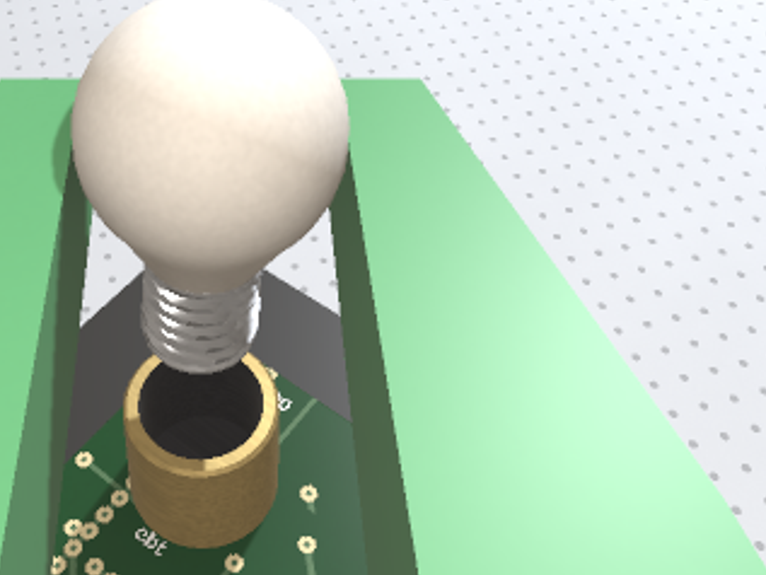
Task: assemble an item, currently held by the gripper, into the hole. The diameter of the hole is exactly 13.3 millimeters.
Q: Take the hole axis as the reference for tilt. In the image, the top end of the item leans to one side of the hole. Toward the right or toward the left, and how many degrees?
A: Toward the right, 3.8°

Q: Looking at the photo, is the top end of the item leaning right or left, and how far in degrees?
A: Right, 3.8°

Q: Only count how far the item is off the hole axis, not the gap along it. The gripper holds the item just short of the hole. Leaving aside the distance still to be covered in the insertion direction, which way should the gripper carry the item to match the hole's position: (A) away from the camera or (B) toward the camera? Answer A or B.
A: B

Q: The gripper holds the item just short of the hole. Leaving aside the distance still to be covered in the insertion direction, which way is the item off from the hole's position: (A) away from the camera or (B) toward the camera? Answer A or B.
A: A
